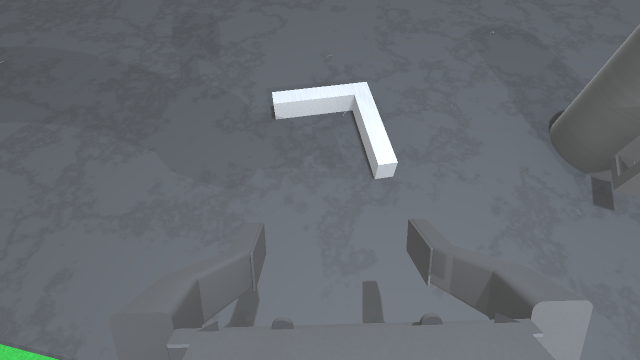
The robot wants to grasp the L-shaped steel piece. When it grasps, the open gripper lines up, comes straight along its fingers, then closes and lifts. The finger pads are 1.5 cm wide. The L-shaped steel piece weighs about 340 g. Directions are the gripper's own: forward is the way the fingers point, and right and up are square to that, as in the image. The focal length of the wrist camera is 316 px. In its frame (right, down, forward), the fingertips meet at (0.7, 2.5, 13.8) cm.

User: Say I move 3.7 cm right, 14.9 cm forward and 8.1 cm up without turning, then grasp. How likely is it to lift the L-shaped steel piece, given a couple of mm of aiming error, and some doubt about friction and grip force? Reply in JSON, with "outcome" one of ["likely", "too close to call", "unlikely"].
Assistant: {"outcome": "unlikely"}

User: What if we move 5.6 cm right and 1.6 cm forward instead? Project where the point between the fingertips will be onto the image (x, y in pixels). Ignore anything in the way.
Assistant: (447, 219)

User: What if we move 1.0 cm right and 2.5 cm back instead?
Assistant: (368, 267)
